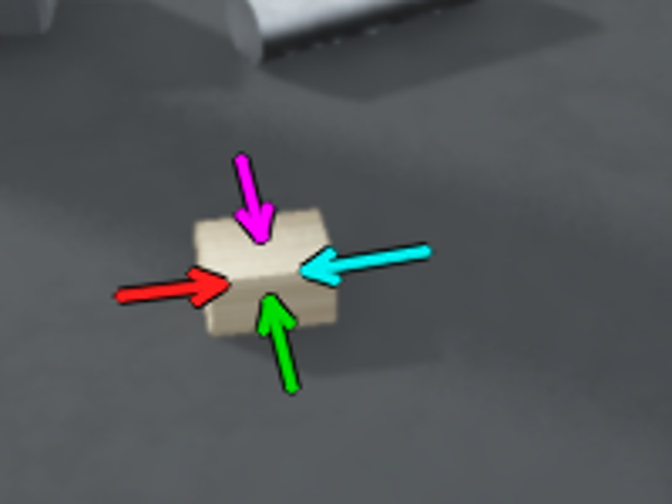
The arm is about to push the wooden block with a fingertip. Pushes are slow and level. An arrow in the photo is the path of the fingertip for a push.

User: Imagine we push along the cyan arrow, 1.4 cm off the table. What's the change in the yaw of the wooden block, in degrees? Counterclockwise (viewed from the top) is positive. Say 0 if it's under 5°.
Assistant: -22
